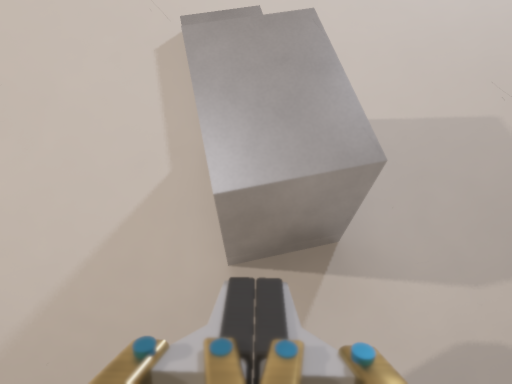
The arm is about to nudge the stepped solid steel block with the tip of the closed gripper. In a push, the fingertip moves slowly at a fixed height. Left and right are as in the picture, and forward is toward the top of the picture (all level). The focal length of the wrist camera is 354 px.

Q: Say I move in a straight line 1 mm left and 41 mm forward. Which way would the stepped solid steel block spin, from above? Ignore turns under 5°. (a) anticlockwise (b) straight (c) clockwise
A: b
